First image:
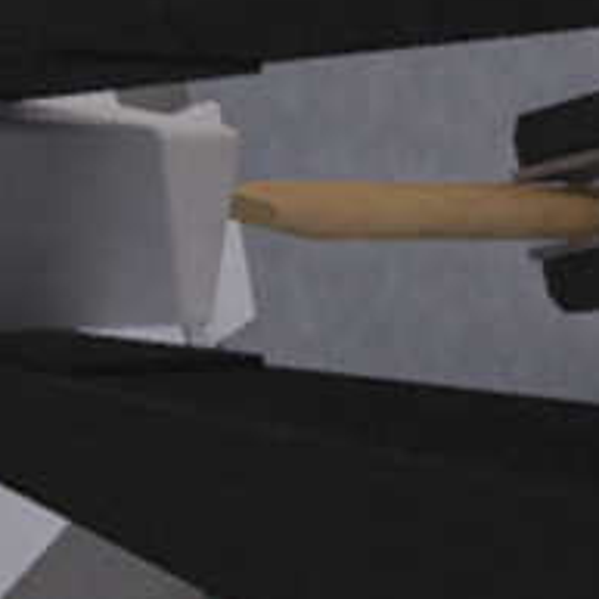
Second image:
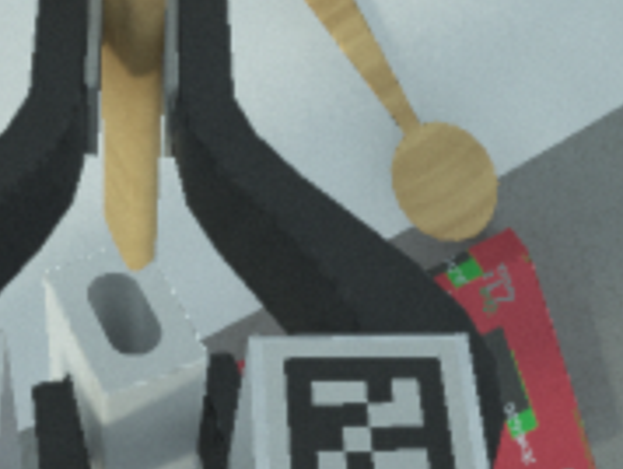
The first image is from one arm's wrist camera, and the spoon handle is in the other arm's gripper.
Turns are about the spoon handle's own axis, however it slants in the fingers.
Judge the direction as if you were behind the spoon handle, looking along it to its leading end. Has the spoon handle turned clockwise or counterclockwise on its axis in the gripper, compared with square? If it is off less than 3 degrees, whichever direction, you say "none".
Counterclockwise
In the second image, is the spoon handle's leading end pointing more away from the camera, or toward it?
Away
